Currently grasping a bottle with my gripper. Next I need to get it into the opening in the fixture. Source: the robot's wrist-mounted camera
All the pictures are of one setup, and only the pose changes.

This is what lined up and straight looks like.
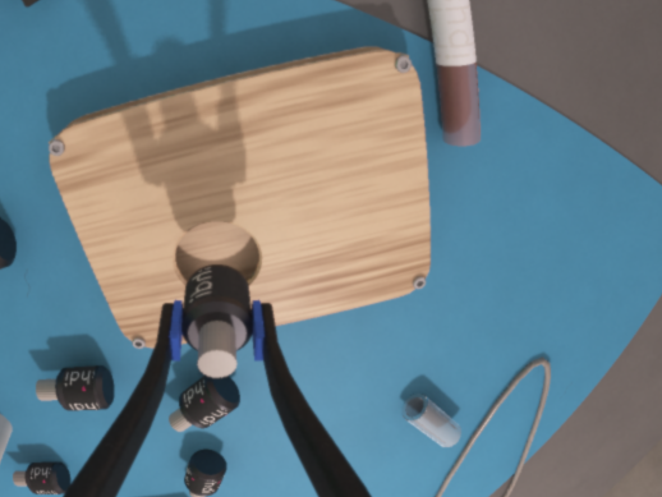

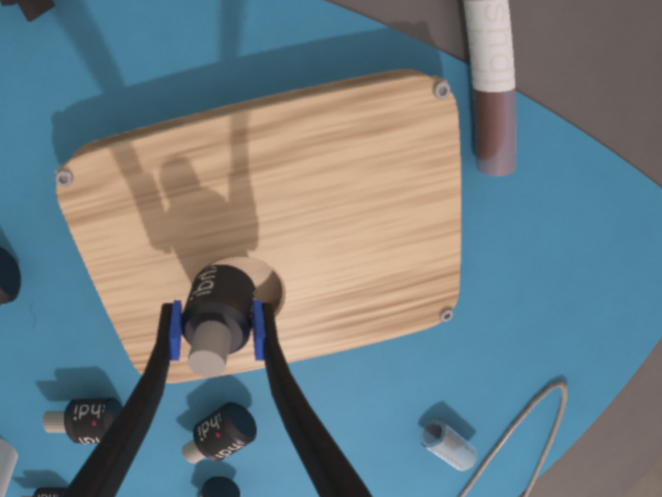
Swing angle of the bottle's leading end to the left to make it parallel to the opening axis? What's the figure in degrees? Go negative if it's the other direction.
9
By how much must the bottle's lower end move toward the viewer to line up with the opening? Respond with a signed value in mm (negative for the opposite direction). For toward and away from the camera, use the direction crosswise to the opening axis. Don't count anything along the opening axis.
-5.2
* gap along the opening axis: 1.6 mm

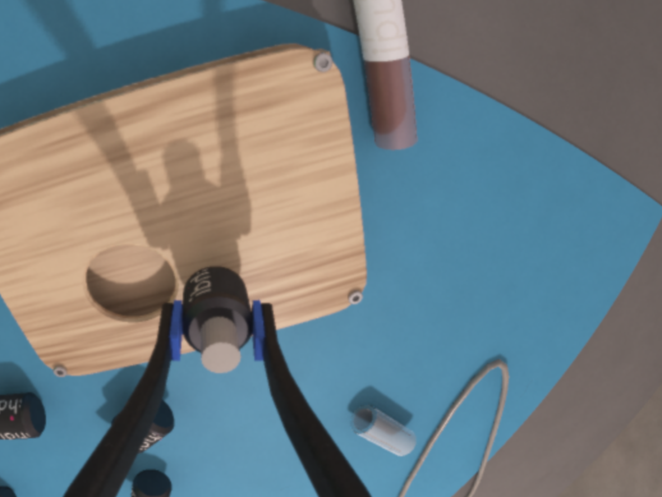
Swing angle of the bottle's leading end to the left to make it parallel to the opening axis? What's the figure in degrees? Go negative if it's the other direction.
3
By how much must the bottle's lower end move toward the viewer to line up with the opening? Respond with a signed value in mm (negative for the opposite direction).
0.7
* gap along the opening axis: 3.7 mm

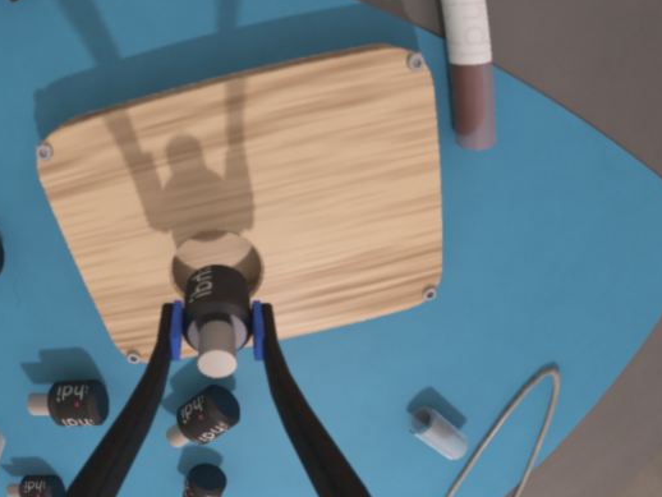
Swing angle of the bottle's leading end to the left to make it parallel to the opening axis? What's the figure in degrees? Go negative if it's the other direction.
0
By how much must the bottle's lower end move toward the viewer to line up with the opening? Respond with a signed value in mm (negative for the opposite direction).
2.0
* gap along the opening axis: 6.1 mm

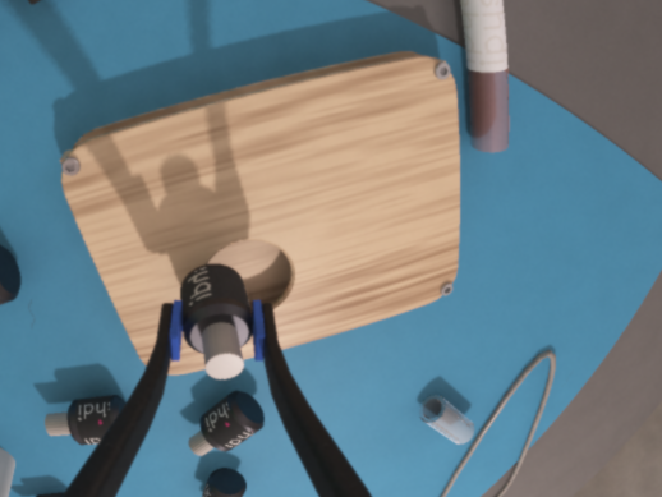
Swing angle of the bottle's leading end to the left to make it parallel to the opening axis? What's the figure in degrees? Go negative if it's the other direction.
0
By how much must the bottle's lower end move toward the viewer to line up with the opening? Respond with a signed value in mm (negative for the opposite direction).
-2.8
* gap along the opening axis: 2.5 mm

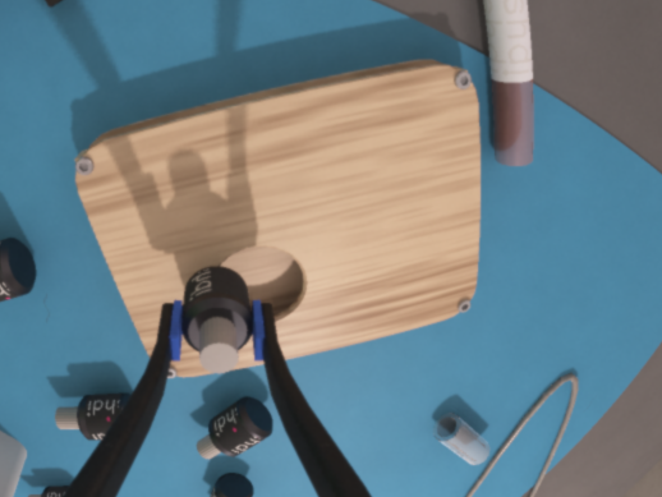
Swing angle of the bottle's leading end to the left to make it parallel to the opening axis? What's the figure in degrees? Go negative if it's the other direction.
-2
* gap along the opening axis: 1.6 mm

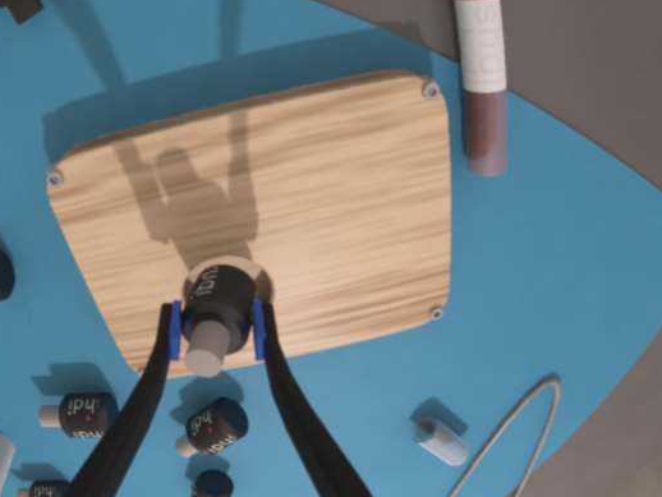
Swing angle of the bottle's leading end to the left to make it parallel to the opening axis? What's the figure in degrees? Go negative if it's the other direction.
12
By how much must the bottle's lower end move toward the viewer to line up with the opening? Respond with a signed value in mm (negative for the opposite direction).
-5.6
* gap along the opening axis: 3.5 mm

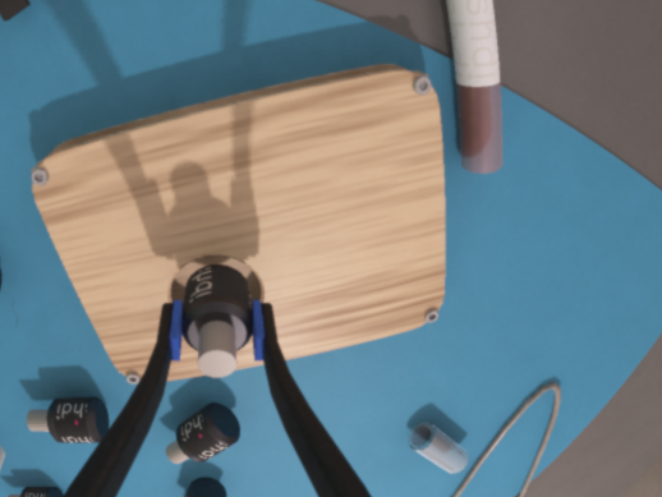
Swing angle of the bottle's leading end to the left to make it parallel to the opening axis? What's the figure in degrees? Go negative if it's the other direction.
0
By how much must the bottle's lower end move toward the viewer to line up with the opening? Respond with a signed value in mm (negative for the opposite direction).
-3.6
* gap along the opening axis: 0.2 mm
